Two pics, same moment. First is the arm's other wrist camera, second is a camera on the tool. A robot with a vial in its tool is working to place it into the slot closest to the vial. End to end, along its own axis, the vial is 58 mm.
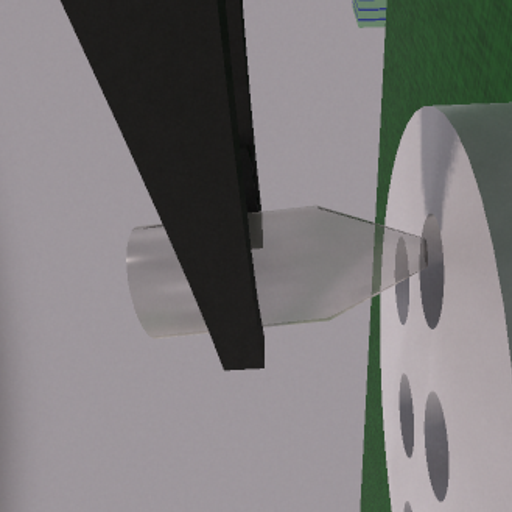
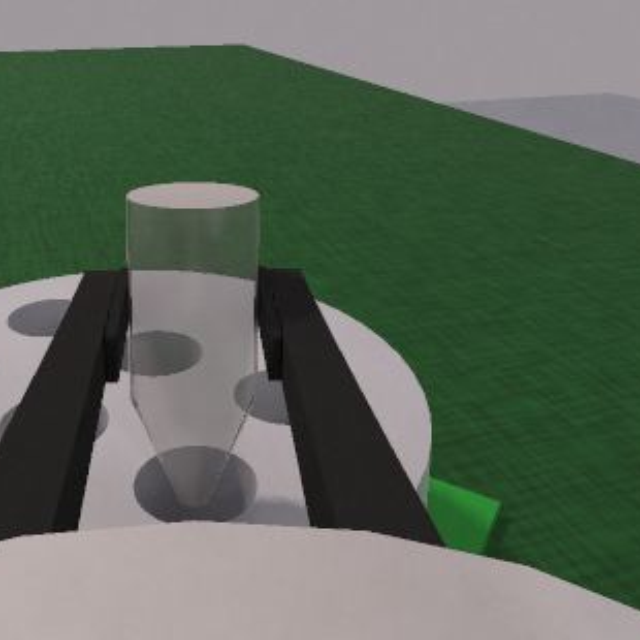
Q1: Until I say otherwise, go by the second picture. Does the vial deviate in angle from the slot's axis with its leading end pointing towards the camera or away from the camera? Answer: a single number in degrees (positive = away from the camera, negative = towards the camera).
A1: -6
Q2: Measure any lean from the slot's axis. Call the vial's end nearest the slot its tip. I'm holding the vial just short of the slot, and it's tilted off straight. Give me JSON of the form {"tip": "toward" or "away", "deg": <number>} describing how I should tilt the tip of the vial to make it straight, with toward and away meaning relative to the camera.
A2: {"tip": "away", "deg": 6}
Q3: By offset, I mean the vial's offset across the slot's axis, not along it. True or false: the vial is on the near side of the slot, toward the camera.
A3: True
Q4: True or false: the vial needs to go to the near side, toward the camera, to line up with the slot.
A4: False
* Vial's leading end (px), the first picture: (425, 252)
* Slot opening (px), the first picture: (430, 272)
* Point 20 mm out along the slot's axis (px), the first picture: (337, 276)
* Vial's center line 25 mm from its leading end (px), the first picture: (303, 266)
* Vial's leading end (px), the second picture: (194, 497)
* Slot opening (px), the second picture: (195, 483)
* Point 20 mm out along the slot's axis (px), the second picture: (195, 391)
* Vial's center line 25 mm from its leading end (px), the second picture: (193, 370)
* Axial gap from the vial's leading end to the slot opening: 2 mm
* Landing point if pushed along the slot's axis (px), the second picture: (194, 507)
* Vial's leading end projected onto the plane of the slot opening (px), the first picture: (436, 252)
